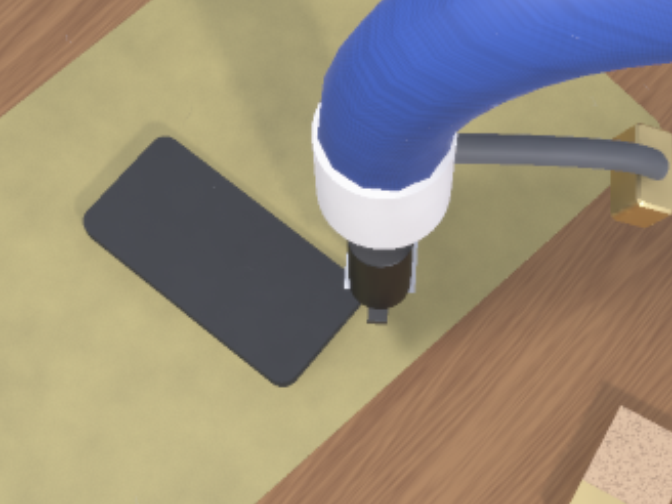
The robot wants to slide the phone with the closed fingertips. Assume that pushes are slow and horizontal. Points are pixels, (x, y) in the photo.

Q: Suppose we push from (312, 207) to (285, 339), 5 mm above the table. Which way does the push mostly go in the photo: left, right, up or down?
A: down

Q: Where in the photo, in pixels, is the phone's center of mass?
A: (222, 258)

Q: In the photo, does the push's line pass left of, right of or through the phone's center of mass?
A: Right of it

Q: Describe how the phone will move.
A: It slides, and turns clockwise by about 35° (seen from above).
